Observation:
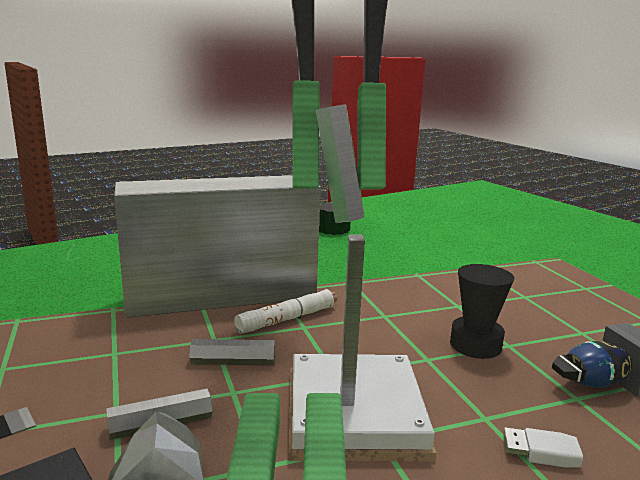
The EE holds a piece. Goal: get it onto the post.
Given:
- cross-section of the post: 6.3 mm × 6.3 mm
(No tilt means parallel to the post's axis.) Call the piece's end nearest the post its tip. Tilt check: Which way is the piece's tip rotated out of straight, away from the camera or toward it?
The tip is rotated 8° toward the camera.
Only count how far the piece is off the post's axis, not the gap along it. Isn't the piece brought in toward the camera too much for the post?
No
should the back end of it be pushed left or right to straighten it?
right
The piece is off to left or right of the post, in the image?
Left
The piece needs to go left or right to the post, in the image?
Right
